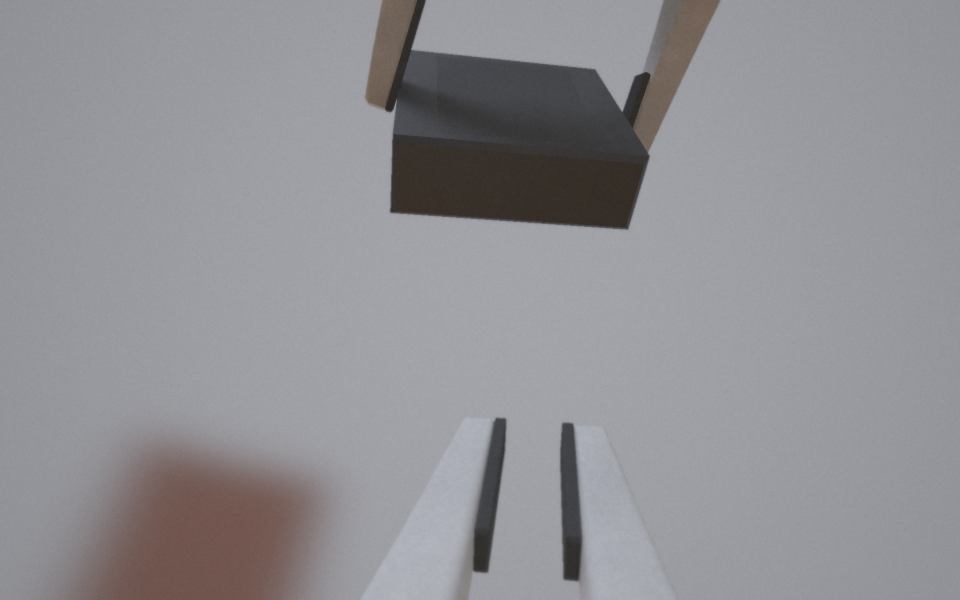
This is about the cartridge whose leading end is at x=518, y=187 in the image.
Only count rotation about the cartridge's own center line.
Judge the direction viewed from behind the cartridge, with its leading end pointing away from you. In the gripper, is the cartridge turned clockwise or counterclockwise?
clockwise
